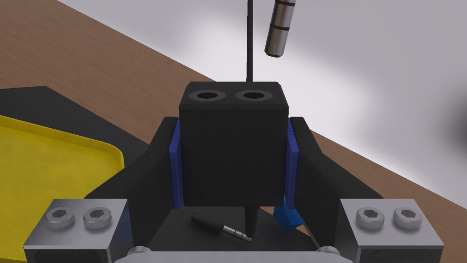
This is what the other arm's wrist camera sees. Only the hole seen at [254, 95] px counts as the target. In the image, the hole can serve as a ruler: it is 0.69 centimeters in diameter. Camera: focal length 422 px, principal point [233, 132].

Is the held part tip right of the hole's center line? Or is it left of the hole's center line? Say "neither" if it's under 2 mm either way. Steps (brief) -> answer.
Tip at [273, 55], hole at [254, 95]
Gap along the axis ≈ 11.9 mm
Pushed straight in, it lands at [271, 90]
Its miss has a component of 17.6 px right
Scale that way ≈ 3.02 px/mm
Offset = 17.6 / 3.02 = 5.8 mm
Answer: right

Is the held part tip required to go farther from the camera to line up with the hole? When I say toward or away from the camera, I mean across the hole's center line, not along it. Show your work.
Tip at [273, 55], hole at [254, 95]
Gap along the axis ≈ 11.9 mm
Pushed straight in, it lands at [271, 90]
Its miss has a component of 5.3 px farther from the camera
Scale that way ≈ 0.87 px/mm
Offset = 5.3 / 0.87 = 6.1 mm
Answer: no

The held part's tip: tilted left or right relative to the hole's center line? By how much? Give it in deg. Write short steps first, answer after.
Tip at [273, 55]
10 mm back along its center line: [279, 25]
If it were straight, that would be at [274, 24]
The difference has a component of 5.9 px right
At about 3.15 px/mm, that's 5.9 / 3.15 = 1.9 mm
Its back end leans asin(1.9 / 10) = 11° that way, so its tip points left
Answer: left, 11°

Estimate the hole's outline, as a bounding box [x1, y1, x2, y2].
[243, 92, 264, 98]

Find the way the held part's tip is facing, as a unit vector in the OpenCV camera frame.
[-0.19, 0.91, 0.38]

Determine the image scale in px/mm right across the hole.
3.1

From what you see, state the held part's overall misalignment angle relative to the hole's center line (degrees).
11°
